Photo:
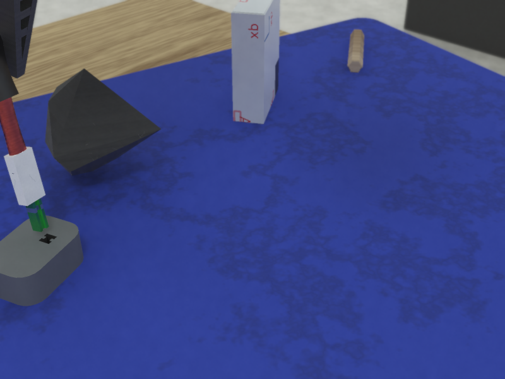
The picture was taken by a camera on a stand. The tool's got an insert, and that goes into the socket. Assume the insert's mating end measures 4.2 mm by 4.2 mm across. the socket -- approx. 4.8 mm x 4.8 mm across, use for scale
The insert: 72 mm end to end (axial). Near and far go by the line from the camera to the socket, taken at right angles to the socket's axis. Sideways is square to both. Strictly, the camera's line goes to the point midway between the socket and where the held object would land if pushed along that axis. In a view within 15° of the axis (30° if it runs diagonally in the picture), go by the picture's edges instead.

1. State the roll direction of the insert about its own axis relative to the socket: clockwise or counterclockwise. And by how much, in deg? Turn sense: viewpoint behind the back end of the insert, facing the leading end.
Hard to tell from this view: somewhere between 31.0° clockwise and 4.0° counterclockwise. I'd look again from closer, or from another side.
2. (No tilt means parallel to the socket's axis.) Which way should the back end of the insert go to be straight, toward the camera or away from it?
Toward the camera, by 11.2°.
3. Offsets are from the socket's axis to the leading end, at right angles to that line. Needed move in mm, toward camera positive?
3.1 mm
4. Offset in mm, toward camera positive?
-3.1 mm
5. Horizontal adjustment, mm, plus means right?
1.6 mm
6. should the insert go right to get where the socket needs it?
yes
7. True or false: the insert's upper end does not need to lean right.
false
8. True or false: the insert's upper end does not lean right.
true
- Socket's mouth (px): [47, 238]
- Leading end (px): [41, 228]
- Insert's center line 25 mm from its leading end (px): [22, 167]
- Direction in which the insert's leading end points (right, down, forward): [0.13, 0.90, 0.42]
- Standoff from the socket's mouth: 2.9 mm
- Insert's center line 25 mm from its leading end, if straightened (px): [28, 172]
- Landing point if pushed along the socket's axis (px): [42, 234]
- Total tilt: 11.7°
